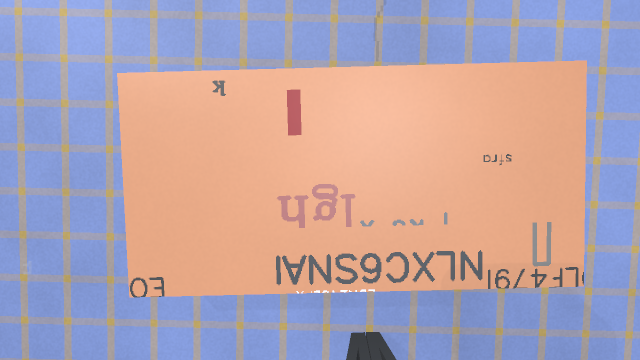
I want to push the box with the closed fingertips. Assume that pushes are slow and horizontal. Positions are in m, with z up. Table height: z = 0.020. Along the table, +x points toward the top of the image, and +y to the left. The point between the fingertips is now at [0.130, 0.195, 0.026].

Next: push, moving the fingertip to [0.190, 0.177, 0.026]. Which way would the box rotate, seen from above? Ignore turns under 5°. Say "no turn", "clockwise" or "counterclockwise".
counterclockwise
